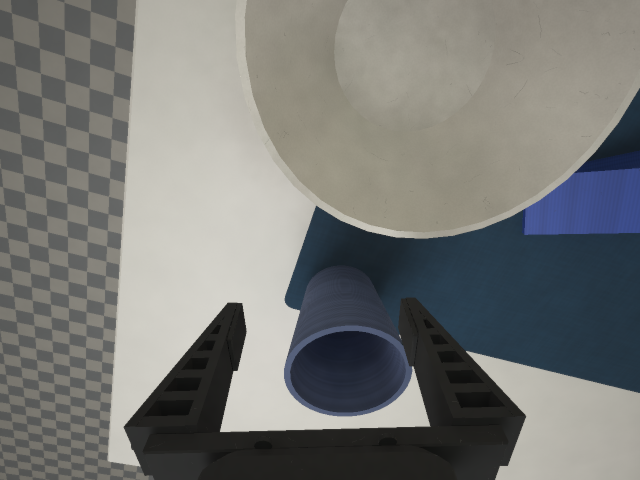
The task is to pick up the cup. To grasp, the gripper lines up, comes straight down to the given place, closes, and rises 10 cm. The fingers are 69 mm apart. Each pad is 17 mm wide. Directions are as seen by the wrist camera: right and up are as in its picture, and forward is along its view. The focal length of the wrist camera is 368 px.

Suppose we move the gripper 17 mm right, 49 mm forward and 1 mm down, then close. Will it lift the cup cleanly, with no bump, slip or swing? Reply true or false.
false

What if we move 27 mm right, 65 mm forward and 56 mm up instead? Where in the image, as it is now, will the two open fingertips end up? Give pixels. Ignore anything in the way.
(309, 205) and (420, 203)

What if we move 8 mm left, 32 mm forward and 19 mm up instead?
(242, 269) and (372, 266)

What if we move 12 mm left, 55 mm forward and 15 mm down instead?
(243, 323) and (359, 319)

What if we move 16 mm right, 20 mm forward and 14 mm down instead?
(284, 336) and (422, 333)
